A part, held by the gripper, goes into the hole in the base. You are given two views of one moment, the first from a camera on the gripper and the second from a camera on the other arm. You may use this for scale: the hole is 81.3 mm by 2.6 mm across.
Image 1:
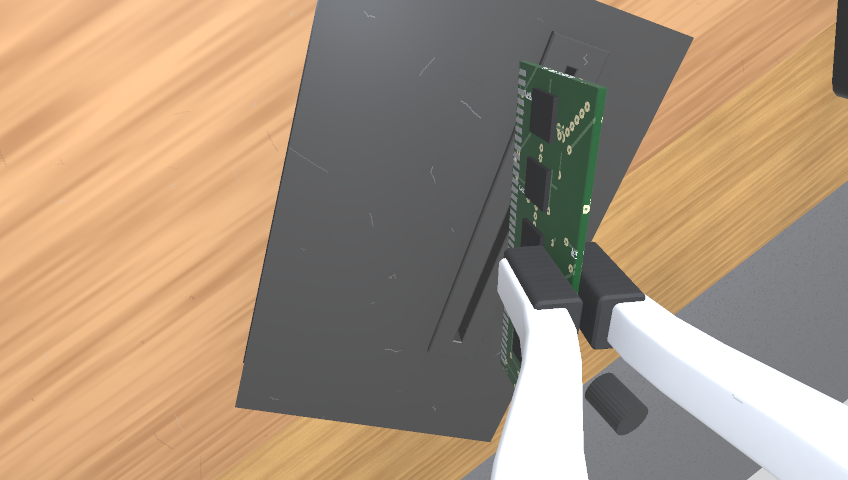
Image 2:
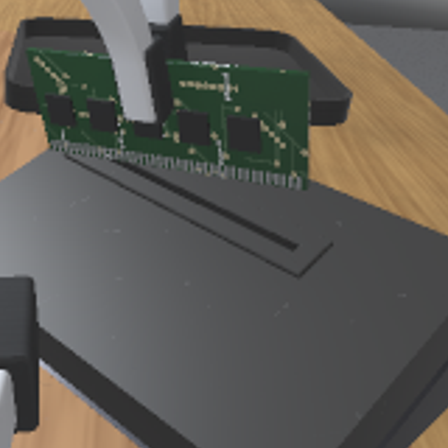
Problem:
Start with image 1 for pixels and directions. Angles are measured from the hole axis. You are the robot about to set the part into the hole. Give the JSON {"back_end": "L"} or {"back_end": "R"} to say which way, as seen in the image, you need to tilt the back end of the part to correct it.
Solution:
{"back_end": "L"}
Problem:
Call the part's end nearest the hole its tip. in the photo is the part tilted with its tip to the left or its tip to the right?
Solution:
left
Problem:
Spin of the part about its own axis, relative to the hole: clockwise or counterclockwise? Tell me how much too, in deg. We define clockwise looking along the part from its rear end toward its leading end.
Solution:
19 degrees counterclockwise
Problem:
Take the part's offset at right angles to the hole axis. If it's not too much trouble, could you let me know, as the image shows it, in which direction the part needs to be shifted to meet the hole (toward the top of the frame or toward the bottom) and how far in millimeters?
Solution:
Toward the bottom of the frame, 1.9 mm
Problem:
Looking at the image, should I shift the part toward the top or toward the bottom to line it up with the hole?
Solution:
Shift it toward the bottom of the image.
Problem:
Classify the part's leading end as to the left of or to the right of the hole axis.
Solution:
Left
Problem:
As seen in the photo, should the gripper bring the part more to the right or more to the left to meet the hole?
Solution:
It should bring it more to the right.
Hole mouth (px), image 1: [507, 221]
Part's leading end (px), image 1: [511, 232]
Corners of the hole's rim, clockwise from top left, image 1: [565, 70], [575, 73], [462, 340], [454, 338]
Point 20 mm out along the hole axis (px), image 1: [530, 258]
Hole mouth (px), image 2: [182, 192]
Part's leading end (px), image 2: [168, 167]
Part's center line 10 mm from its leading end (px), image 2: [164, 136]
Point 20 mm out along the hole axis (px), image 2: [173, 135]
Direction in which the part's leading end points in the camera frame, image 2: [0.13, 0.78, 0.62]
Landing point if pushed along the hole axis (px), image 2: [173, 195]
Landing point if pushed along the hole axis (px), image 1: [500, 215]
